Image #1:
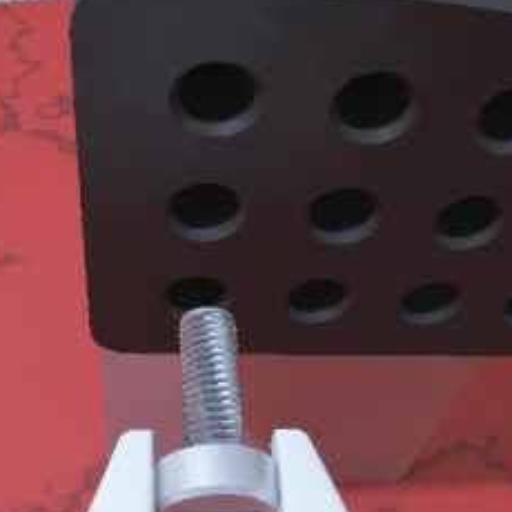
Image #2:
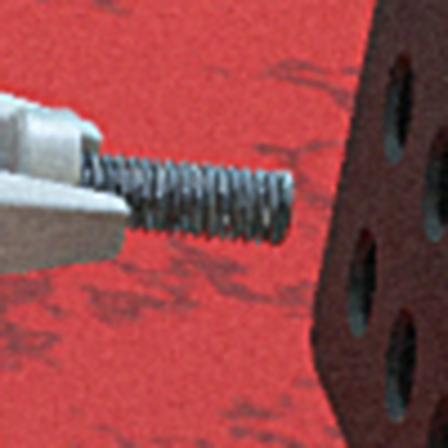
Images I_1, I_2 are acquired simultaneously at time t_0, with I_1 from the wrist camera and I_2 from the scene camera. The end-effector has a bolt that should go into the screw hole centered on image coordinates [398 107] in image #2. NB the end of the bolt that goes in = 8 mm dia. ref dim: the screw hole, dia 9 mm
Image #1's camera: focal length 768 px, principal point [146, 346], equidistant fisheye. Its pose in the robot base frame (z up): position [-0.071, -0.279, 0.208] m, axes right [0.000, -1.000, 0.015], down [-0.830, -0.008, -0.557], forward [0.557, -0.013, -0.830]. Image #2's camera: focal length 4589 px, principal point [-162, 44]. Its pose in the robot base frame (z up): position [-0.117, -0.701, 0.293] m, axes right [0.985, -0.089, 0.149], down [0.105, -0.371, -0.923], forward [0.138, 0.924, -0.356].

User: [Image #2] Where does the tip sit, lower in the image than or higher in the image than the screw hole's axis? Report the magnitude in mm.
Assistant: Lower, 11.3 mm
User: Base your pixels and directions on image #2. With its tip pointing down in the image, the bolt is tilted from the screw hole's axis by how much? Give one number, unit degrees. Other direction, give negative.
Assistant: 0
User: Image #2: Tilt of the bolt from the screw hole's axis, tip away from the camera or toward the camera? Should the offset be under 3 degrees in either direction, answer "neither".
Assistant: neither
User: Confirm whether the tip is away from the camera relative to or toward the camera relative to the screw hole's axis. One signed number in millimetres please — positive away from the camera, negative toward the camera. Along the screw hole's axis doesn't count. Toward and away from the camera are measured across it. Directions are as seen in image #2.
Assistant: 3.7
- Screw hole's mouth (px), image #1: [205, 213]
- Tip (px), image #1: [207, 322]
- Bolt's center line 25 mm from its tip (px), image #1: [215, 490]
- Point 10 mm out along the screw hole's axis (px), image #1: [209, 270]
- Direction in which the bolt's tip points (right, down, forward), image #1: [0.00, -0.83, 0.55]
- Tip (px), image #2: [284, 209]
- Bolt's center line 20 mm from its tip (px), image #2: [88, 189]
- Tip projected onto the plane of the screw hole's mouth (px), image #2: [376, 218]
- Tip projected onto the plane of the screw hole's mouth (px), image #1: [204, 269]
